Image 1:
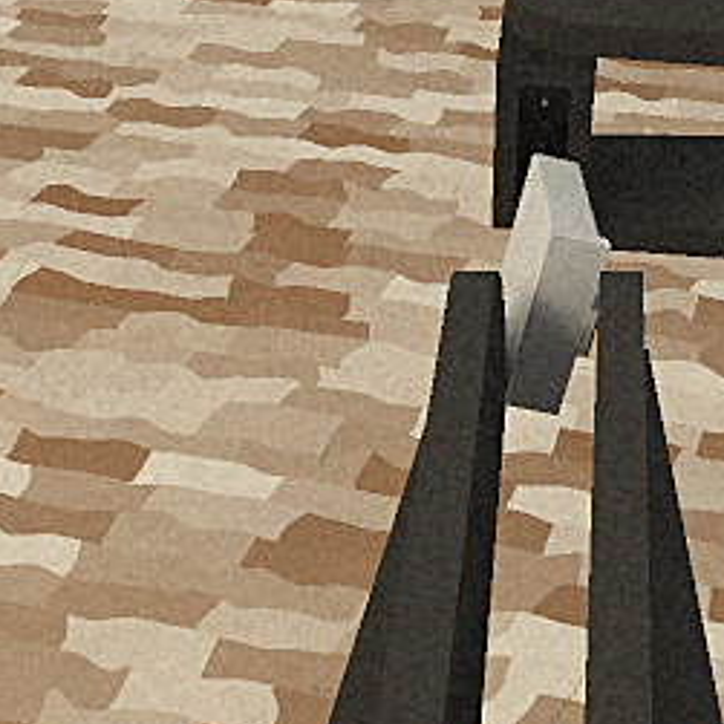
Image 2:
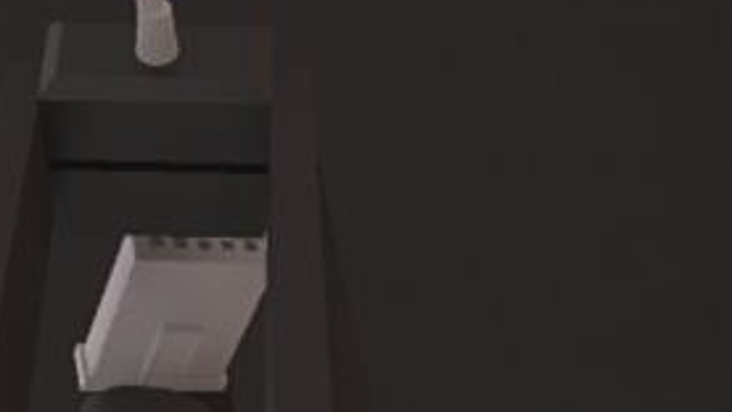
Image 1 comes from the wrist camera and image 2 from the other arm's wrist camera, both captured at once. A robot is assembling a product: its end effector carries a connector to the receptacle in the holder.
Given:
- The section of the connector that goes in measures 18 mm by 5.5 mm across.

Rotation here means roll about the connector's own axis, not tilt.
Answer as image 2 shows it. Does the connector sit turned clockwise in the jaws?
No
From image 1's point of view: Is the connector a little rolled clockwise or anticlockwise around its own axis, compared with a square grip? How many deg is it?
17 deg clockwise
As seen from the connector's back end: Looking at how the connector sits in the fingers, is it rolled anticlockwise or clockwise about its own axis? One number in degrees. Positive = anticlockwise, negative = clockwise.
-17
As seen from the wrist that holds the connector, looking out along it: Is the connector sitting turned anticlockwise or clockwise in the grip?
Clockwise
